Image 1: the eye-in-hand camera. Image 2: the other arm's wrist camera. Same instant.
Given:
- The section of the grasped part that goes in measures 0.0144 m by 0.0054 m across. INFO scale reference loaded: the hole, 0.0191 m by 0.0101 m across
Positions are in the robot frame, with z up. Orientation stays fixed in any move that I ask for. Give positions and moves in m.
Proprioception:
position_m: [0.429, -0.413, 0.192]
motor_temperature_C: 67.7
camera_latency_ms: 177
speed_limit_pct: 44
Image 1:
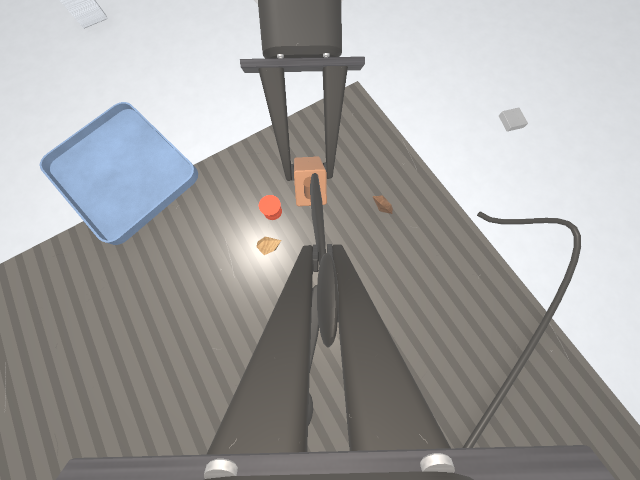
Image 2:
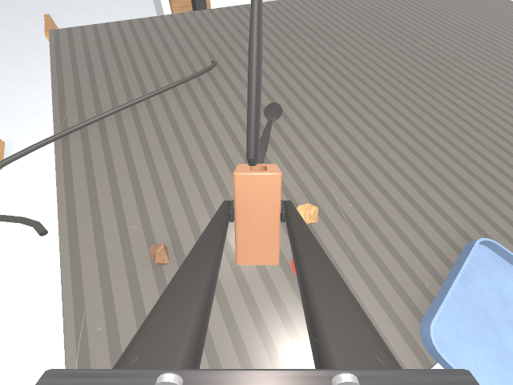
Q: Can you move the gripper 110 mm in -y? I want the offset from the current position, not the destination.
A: [0.000, -0.110, 0.000]
